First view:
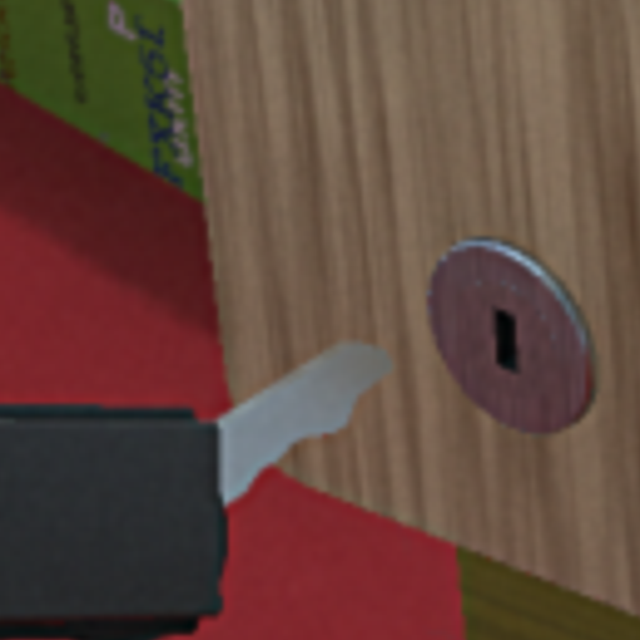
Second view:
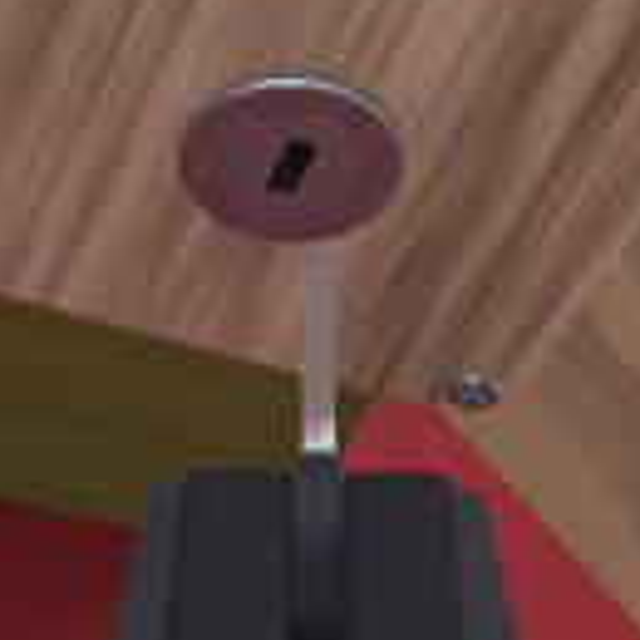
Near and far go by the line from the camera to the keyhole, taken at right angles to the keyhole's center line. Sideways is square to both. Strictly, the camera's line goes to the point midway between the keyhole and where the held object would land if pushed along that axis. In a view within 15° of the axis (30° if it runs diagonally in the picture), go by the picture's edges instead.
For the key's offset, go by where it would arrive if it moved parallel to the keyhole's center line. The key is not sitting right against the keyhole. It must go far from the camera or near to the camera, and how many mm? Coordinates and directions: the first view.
Far from the camera, by 4.5 mm.
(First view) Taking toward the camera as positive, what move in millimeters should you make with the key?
-4.5 mm
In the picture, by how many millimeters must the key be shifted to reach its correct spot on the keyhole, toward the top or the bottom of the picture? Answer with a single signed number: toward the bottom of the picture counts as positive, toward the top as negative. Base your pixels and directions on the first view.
+4.8 mm
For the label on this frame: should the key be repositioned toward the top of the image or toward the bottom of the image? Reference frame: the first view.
Bottom
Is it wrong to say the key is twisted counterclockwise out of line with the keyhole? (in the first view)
No
